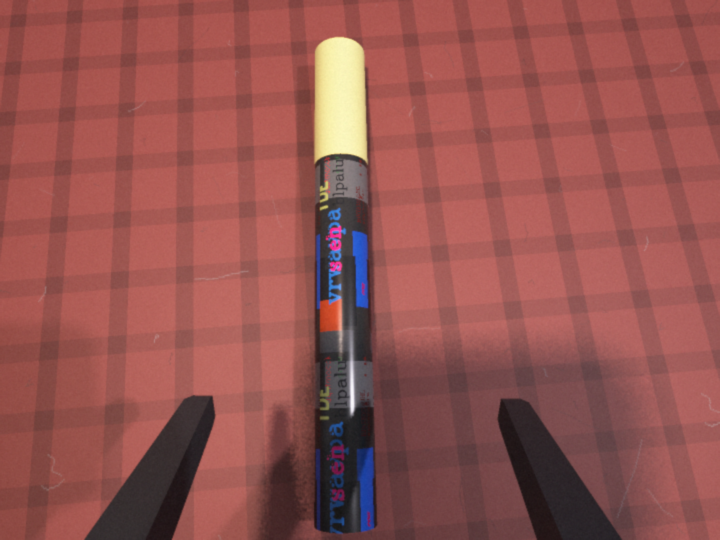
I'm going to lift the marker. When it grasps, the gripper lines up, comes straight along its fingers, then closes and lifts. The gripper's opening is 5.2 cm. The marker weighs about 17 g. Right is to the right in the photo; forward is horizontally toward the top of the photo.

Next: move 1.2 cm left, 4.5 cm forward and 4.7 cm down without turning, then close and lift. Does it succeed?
Yes.
